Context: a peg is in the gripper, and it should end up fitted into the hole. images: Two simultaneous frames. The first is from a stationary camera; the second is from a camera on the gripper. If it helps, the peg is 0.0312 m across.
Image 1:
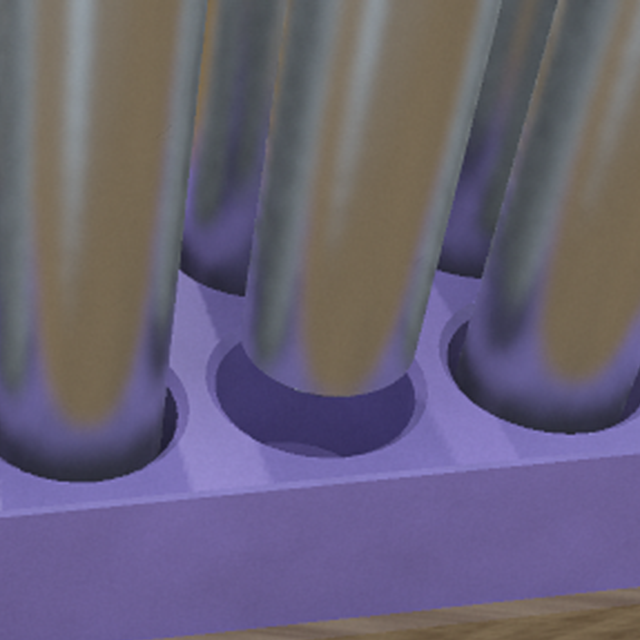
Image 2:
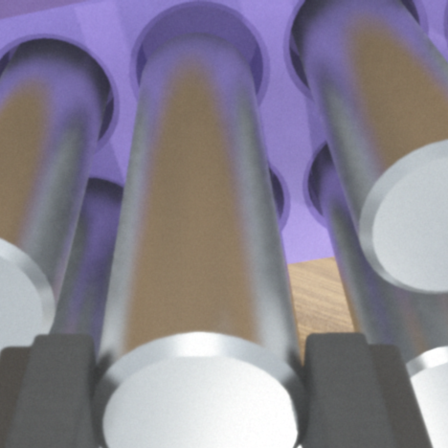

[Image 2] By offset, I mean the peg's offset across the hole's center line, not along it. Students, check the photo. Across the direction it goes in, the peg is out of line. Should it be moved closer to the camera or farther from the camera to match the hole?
Closer
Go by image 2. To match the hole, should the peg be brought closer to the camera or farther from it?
Closer
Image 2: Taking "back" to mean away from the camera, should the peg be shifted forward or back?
forward
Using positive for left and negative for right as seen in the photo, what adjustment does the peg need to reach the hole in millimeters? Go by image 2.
-1 mm
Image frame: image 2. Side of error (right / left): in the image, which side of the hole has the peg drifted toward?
Left
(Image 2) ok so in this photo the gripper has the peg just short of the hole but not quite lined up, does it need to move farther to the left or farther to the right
farther to the right
